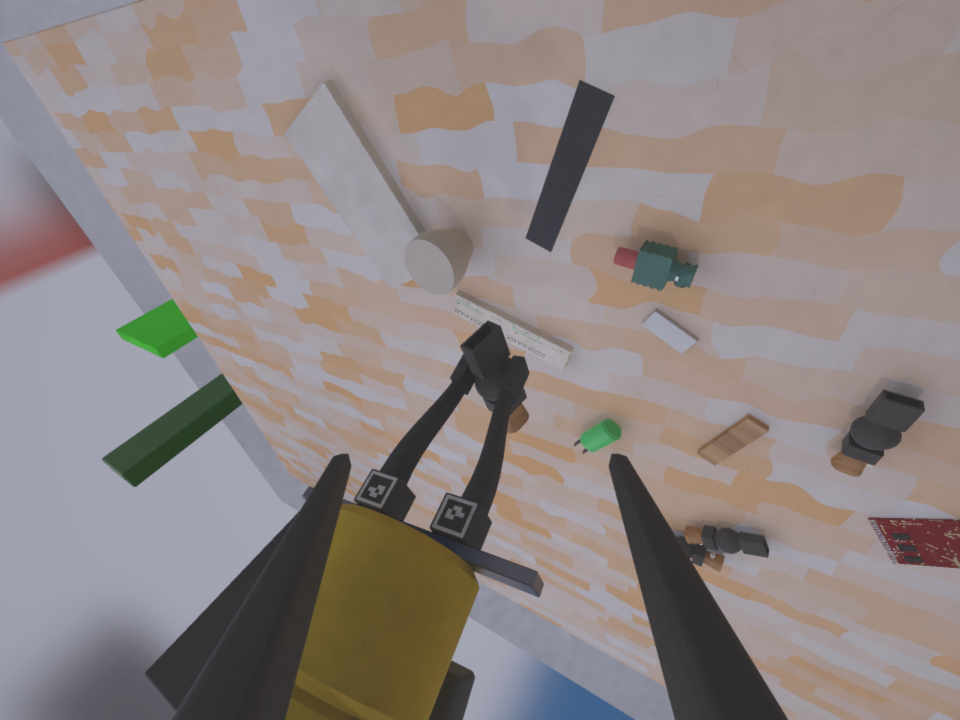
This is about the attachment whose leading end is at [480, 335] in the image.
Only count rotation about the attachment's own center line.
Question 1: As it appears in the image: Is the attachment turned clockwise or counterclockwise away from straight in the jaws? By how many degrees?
20° clockwise

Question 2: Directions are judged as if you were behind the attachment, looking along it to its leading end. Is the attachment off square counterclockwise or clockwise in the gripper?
counterclockwise

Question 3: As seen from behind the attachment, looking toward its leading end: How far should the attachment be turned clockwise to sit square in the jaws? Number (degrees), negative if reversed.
20

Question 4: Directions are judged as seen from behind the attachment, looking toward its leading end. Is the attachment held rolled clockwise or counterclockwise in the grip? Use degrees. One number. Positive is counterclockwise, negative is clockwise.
20
